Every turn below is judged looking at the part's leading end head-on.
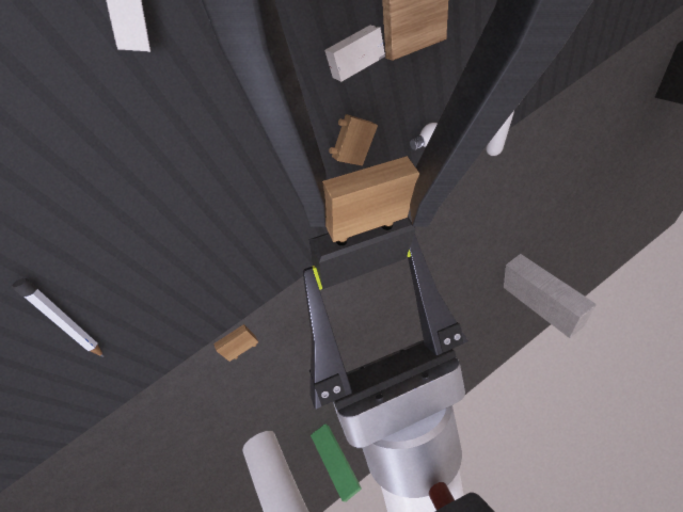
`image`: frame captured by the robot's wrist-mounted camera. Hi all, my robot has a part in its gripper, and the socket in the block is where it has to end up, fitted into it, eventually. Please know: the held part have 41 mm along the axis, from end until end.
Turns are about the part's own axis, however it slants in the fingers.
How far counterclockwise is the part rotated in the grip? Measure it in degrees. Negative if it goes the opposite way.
-22
